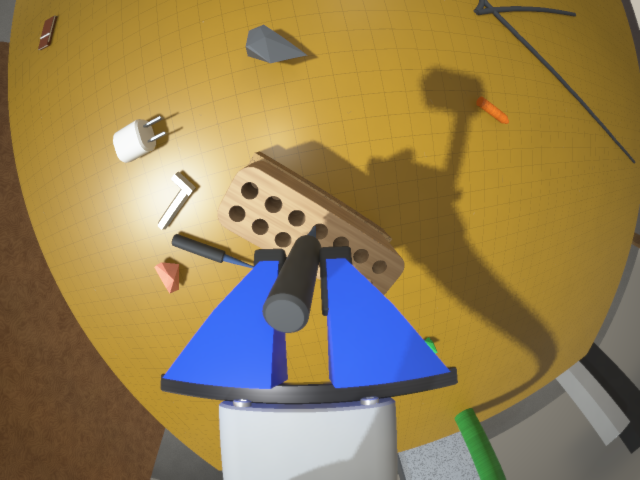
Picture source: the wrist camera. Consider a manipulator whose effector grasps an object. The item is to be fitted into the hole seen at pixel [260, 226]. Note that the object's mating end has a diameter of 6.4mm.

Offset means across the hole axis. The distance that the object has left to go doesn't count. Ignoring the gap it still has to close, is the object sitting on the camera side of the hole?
Yes
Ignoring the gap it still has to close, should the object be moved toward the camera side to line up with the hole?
No
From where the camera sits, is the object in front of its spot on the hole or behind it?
in front
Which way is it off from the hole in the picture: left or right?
Right
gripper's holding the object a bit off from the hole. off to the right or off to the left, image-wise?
to the right
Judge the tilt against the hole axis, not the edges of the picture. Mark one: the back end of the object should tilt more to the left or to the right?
right
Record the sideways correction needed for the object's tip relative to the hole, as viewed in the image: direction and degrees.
Left, 9°
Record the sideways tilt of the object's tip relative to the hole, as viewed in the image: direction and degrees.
Right, 9°
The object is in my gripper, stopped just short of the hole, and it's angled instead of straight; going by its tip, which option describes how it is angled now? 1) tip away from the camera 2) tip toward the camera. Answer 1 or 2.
1
